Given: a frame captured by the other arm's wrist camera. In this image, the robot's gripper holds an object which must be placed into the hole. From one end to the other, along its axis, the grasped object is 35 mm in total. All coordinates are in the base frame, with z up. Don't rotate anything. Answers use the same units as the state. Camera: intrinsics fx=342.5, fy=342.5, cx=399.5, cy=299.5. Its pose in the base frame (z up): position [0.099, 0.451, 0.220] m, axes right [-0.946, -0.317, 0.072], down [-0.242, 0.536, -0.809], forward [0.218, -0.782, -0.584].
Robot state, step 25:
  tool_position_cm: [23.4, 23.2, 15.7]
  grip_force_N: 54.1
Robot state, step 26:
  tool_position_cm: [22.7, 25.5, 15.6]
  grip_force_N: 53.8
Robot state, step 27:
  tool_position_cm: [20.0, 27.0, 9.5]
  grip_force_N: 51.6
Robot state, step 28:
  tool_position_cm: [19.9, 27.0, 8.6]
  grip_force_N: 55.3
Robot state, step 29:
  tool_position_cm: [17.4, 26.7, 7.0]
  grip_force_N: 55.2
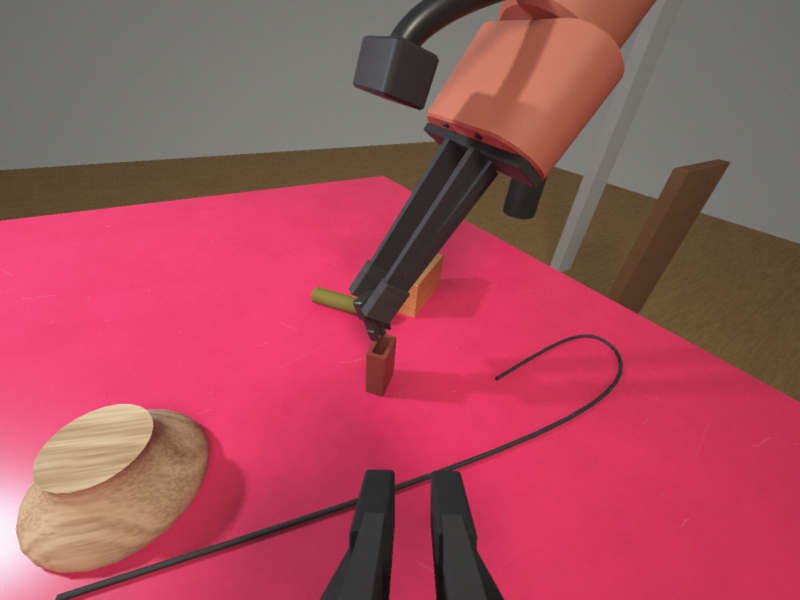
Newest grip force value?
55.2 N
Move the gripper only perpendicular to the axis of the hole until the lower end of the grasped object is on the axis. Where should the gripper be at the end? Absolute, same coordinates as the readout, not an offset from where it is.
[17.2, 27.2, 7.0]
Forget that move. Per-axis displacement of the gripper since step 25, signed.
[-6.0, 3.5, -8.7]
